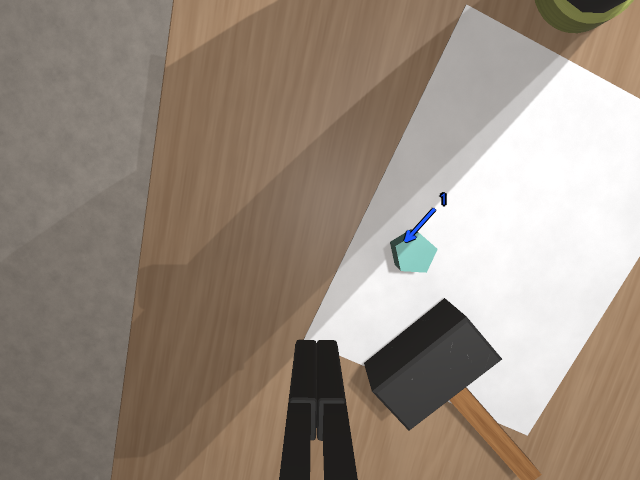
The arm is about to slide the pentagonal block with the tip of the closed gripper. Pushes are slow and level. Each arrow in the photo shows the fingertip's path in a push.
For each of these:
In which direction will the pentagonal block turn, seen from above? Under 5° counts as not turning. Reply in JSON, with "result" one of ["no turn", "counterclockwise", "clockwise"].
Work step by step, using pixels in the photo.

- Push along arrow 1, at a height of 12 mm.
Center of mass: (412, 251)
Path: (433, 209) to (406, 240)
Looking along the push, its line passes 13 mm right of the center of mass.
Pushing on the right turns it counterclockwise.
Answer: {"result": "counterclockwise"}
